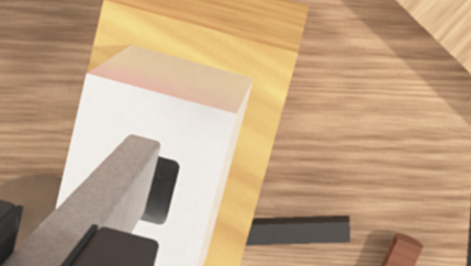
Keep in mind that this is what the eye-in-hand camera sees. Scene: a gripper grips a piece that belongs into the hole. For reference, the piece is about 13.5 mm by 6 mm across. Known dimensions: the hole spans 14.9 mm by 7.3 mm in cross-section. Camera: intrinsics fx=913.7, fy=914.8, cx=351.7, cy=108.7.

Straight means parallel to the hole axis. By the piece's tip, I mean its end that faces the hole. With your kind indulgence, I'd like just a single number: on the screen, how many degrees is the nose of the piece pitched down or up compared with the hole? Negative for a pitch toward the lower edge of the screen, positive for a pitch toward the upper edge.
-4°

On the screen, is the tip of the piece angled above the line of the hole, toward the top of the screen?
No

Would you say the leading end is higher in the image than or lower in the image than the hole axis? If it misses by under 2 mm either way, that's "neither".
higher

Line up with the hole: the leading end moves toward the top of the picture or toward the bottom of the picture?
down

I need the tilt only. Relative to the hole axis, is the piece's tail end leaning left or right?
right

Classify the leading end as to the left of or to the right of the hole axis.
right

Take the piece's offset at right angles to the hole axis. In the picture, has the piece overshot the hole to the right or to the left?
It has overshot to the right.

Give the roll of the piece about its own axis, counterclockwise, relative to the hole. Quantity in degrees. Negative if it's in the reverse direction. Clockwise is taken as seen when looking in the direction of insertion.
0

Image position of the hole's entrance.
(156, 190)

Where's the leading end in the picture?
(135, 175)

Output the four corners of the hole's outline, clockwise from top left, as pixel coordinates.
(147, 153), (181, 161), (165, 226), (131, 217)

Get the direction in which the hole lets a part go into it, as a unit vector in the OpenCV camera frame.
[-0.02, -0.21, 0.98]

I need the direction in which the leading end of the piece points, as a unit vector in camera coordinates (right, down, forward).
[-0.07, -0.14, 0.99]

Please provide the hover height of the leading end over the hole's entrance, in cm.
3.67 cm

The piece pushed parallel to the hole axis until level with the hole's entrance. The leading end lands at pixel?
(171, 126)
